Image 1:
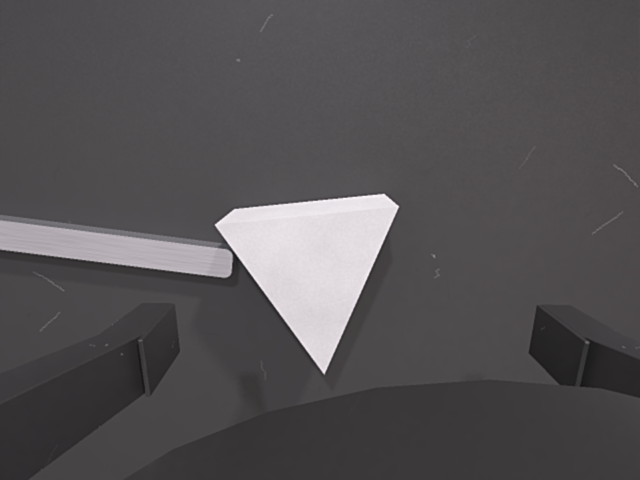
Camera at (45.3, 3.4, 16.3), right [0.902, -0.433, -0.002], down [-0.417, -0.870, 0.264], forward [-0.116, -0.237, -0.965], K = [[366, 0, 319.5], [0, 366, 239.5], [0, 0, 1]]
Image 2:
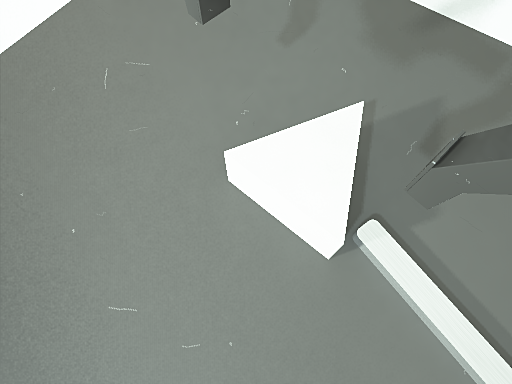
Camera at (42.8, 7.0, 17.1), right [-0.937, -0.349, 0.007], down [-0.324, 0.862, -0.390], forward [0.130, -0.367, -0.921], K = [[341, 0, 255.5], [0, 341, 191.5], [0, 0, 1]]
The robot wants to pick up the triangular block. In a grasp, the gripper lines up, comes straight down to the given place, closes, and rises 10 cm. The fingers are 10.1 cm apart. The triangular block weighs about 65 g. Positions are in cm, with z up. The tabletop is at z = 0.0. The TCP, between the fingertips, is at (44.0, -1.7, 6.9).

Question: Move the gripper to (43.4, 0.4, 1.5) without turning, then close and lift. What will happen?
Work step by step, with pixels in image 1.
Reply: Open fingertips: (188, 227) and (431, 228)
Their height above the table: 1.5 cm
Way in: clear.
The fingers overlap it by 1.7 cm from their tips.
Width at the pads: 6.5 cm
Once gripped, the pads press on it about 10° from head-on.
Weight: about 65 g
Center of mass: (313, 259), 1.7 cm horizontally from the middle of where it's gripped
The pads can hold that.
Answer: It's held firmly, and lifts cleanly.
